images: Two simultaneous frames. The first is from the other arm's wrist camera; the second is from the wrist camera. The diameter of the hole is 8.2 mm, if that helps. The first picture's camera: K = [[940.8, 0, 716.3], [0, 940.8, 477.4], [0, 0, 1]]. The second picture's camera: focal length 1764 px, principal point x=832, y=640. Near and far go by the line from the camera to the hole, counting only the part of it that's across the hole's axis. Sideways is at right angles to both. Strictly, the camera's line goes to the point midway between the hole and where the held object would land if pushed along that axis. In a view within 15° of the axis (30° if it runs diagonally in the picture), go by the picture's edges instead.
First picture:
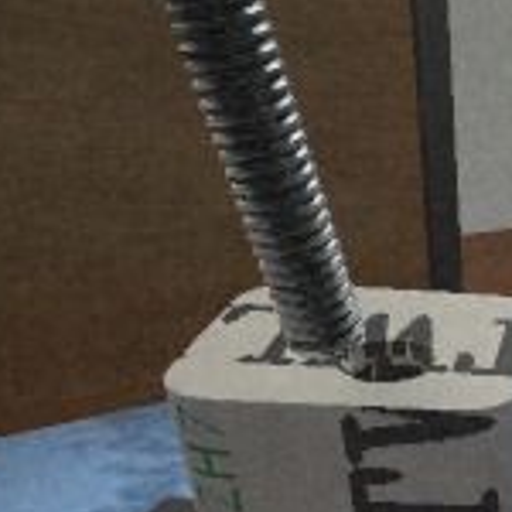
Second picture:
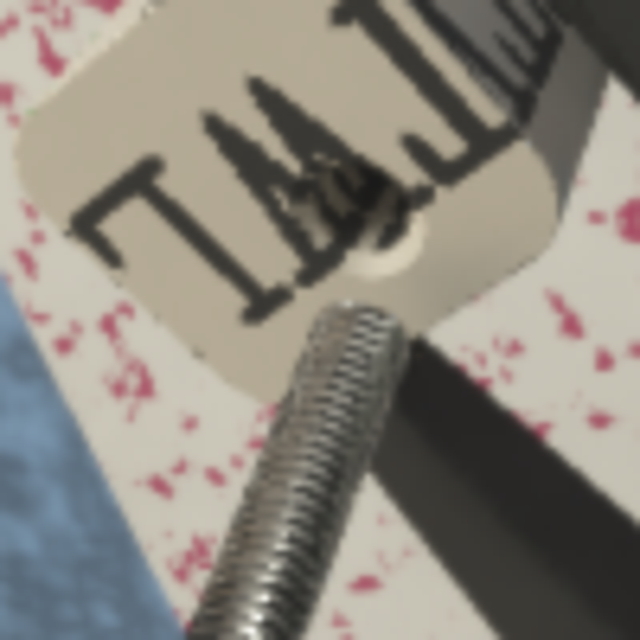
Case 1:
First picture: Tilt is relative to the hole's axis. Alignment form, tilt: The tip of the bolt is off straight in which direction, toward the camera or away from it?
The tip is off straight by 4° away from the camera.
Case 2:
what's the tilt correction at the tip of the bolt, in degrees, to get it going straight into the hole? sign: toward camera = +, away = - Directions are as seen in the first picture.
+4°
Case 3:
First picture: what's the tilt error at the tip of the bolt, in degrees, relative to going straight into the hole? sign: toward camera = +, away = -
-4°
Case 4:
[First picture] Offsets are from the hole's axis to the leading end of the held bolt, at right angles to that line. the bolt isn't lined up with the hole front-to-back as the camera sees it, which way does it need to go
back, away from the camera
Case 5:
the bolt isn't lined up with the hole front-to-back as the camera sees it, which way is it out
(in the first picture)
forward, toward the camera
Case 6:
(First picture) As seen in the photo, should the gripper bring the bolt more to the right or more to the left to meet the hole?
It should bring it more to the right.
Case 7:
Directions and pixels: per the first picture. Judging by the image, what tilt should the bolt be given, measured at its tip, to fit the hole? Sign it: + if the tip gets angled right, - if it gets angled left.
-9°
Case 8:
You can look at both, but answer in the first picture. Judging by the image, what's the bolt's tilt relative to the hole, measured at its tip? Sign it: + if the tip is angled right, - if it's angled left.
9°
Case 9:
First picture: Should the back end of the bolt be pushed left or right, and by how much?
Right, 9°
